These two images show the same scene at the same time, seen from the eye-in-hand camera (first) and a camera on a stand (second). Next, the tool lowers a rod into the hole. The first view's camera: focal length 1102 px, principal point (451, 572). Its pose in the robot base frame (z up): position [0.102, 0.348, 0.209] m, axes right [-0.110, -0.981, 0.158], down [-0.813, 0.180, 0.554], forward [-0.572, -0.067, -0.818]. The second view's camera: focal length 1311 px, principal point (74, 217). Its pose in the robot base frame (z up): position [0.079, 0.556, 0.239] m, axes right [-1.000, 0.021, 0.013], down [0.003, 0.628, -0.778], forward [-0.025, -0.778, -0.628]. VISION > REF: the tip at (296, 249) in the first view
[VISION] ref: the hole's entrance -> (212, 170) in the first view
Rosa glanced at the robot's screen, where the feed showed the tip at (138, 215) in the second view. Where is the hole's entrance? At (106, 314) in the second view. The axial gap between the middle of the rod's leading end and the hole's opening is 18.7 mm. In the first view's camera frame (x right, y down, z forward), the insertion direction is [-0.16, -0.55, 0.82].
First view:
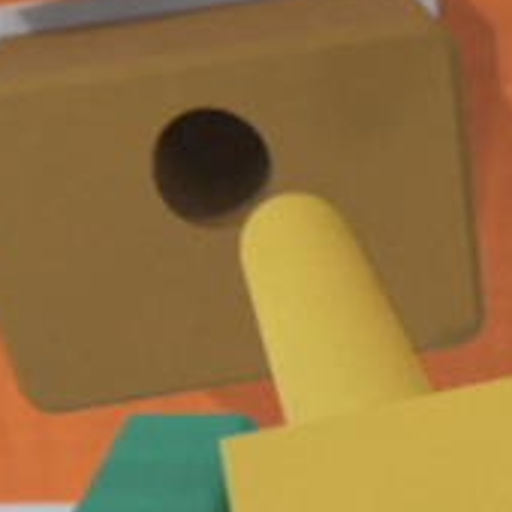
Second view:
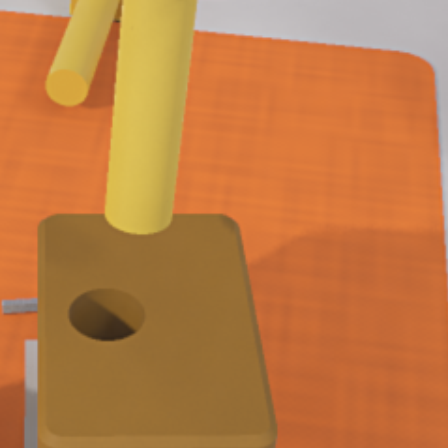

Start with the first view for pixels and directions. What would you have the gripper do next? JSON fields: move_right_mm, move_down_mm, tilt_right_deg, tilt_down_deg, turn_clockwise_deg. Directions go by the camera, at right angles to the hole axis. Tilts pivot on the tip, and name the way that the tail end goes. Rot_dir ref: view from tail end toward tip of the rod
{"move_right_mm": -9.8, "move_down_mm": -5.1, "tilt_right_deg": -5, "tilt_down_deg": -2, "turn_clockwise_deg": 0}
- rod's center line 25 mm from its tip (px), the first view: (328, 331)
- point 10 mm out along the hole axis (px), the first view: (211, 190)
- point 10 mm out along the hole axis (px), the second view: (108, 277)
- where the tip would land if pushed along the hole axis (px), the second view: (134, 284)
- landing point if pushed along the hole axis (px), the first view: (290, 206)
